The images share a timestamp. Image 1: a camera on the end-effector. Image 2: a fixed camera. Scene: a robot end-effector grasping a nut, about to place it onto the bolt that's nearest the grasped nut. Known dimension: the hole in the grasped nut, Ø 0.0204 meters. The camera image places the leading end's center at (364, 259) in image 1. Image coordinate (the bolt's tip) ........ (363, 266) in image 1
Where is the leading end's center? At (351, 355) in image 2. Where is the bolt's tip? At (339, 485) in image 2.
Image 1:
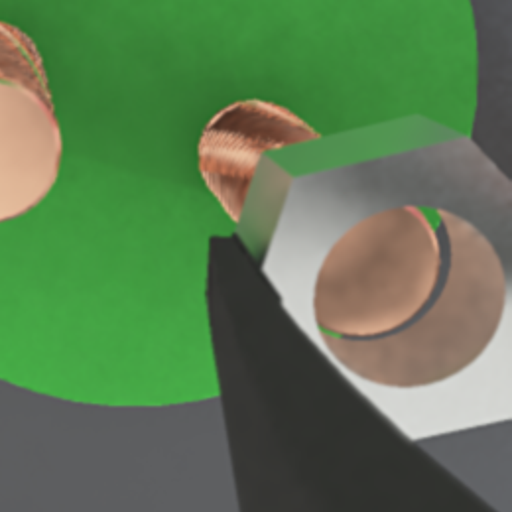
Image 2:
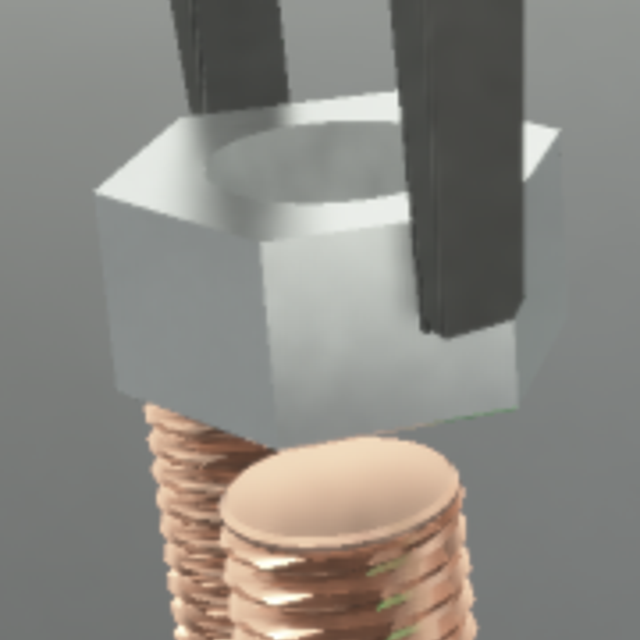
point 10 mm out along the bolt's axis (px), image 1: (385, 288)
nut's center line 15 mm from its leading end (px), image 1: (403, 293)
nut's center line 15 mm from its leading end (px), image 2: (338, 183)
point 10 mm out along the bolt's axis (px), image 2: (327, 373)
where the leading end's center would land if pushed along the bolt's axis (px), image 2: (362, 462)
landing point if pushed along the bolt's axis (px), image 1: (344, 239)
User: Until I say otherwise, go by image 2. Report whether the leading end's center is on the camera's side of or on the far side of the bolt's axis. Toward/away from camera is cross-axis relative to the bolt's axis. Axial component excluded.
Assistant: far side
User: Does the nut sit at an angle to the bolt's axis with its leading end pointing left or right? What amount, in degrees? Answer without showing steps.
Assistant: left, 1°
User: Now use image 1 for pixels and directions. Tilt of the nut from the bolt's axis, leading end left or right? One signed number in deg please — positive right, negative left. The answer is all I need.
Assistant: -1
